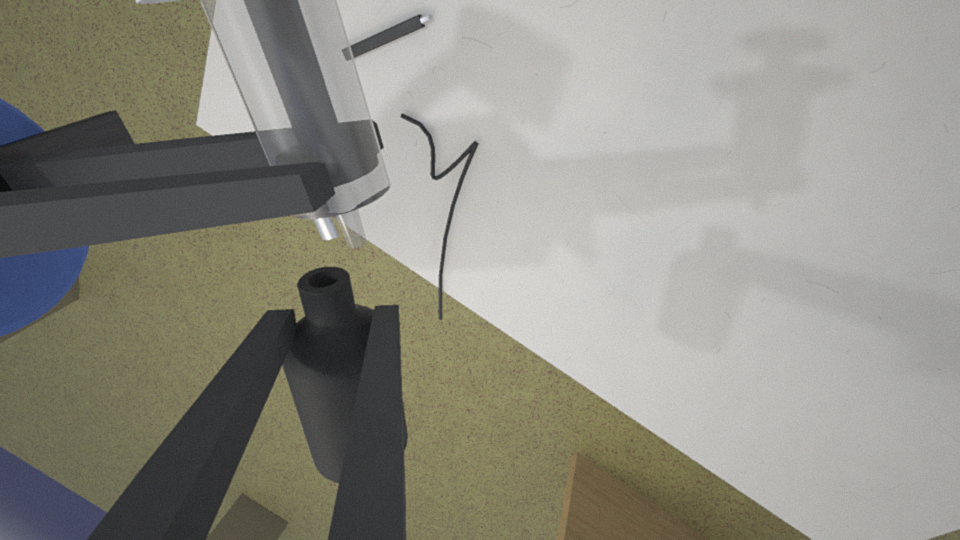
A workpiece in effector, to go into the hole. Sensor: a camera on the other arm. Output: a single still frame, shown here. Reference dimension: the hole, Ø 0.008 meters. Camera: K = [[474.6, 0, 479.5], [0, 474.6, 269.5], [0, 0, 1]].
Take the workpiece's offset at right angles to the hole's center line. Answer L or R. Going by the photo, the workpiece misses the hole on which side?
R
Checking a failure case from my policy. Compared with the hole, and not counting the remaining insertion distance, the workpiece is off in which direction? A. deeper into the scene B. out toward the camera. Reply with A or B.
B
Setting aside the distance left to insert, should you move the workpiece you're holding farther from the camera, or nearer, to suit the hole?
Farther
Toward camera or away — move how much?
7 mm away from the camera.
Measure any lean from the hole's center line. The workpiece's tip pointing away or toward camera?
toward
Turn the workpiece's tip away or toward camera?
away
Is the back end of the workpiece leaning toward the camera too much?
No
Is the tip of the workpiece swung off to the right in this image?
Yes.
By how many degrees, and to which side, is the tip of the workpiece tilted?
8° to the right
